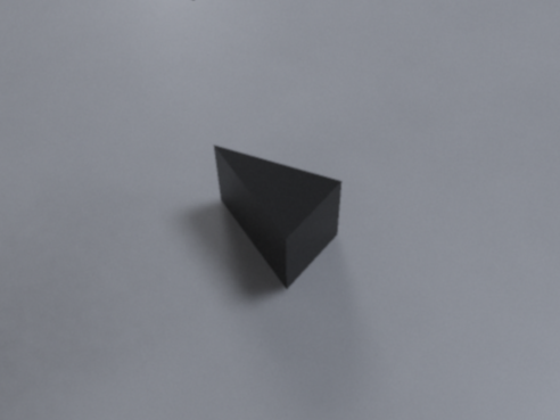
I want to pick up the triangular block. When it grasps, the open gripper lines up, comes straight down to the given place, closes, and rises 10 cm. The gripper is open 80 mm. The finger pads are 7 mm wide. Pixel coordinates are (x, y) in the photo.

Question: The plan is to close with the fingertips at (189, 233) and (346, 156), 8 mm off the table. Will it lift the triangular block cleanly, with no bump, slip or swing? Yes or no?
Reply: Yes
